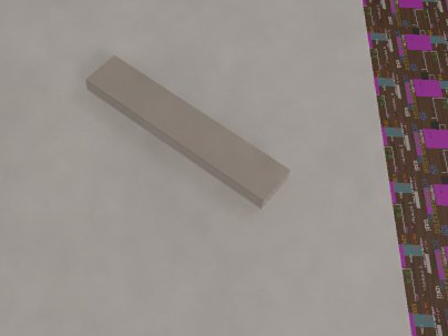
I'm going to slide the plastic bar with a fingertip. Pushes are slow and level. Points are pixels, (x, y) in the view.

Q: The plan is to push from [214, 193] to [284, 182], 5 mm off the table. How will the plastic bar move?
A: It slides, and turns counterclockwise by about 15° (seen from above).
